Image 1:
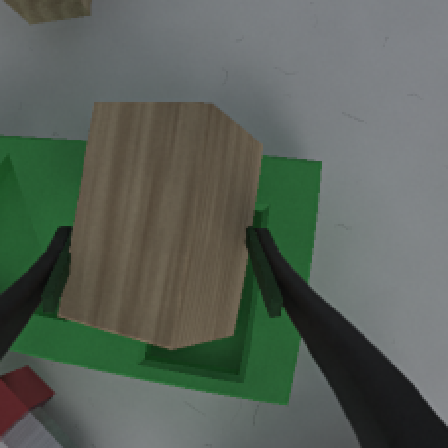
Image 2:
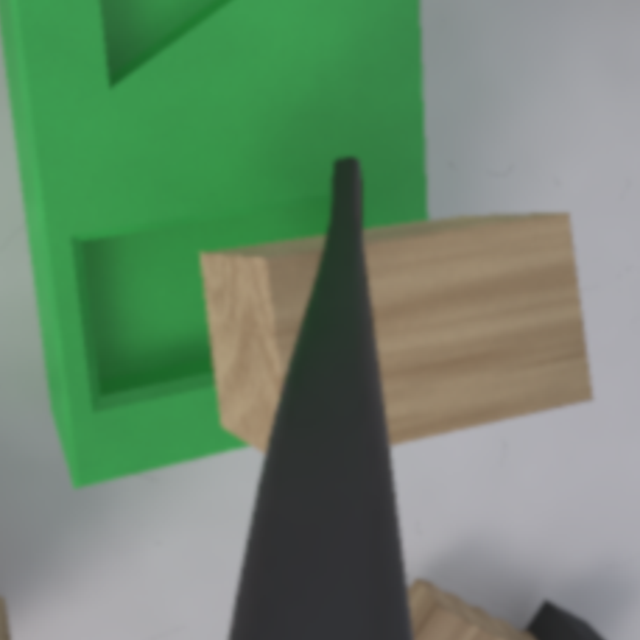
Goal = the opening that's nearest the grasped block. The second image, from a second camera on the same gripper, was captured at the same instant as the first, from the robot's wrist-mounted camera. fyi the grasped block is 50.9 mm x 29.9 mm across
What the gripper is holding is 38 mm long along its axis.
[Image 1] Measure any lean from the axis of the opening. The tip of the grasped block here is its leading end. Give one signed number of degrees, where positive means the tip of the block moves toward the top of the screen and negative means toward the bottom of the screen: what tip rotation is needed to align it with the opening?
3
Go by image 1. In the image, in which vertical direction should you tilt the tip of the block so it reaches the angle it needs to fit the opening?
Up
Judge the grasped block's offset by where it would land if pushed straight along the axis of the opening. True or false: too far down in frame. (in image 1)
False
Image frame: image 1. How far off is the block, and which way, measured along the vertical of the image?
16.2 mm toward the top
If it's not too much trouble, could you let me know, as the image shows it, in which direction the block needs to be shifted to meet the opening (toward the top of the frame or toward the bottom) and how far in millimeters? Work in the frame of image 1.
Toward the bottom of the frame, 16.2 mm
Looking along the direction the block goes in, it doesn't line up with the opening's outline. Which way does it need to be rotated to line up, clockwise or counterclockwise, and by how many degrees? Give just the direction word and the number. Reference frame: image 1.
counterclockwise 2
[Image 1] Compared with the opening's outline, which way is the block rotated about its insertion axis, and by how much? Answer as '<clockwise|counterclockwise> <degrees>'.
clockwise 2
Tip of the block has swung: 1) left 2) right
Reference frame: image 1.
2
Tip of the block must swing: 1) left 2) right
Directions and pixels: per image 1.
1
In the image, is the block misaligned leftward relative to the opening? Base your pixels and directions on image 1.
No
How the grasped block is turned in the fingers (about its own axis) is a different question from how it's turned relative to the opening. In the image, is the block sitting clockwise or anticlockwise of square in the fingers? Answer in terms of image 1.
clockwise
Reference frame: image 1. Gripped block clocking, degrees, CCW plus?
-10°
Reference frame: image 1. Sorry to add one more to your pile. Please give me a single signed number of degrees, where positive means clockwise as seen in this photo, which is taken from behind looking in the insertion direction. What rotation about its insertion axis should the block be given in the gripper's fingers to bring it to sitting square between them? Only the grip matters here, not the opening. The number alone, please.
-10
